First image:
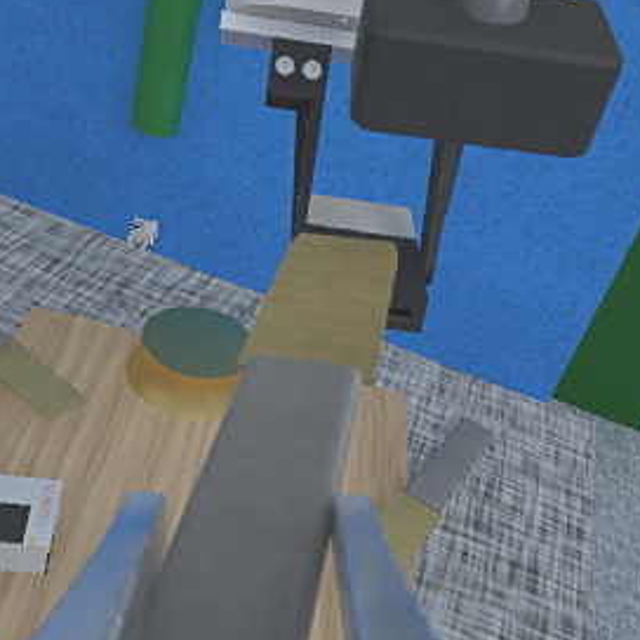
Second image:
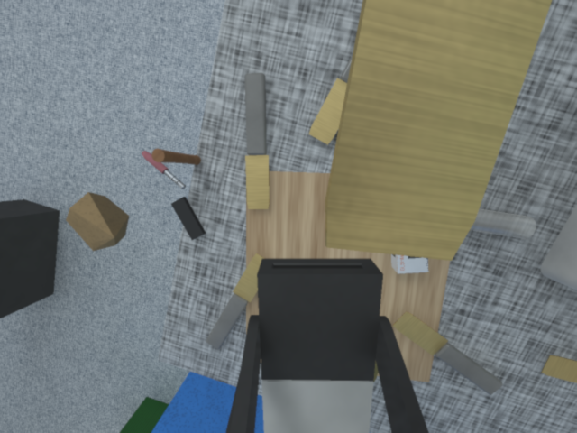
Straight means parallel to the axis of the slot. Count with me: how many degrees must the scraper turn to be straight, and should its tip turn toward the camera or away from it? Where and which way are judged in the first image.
2 degrees, toward the camera.
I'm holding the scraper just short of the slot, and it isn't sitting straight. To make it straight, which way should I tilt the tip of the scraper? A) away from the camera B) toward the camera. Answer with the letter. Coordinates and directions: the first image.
B
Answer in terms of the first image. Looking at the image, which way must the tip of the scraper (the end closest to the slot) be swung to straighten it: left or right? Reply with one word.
left
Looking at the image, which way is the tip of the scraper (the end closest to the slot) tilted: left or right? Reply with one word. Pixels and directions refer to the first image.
right
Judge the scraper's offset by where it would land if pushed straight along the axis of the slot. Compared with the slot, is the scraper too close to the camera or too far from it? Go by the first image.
Too close
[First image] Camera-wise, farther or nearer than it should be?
Nearer
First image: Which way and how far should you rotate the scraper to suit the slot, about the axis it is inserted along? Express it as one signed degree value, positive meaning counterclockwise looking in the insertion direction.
-7°
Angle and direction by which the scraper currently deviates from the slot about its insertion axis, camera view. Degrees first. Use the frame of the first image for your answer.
7° counterclockwise
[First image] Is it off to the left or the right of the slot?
left
